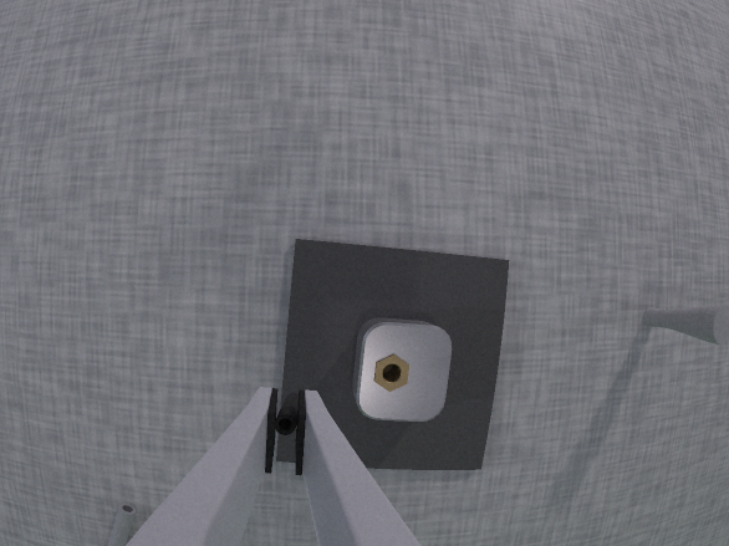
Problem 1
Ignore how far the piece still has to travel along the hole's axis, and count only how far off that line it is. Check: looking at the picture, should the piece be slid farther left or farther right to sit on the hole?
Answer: Farther right

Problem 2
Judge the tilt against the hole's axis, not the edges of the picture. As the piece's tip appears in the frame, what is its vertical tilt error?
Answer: Tip tilted down

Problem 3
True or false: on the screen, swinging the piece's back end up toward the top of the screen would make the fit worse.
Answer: True

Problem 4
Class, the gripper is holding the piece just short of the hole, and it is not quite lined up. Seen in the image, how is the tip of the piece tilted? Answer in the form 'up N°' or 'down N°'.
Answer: down 7°

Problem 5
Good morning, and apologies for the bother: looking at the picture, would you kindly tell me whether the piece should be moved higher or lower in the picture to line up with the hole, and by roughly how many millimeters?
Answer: Higher, by 3.1 mm

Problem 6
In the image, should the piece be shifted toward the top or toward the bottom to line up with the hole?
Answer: Toward the top

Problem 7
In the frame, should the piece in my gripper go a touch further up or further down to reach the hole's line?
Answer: up
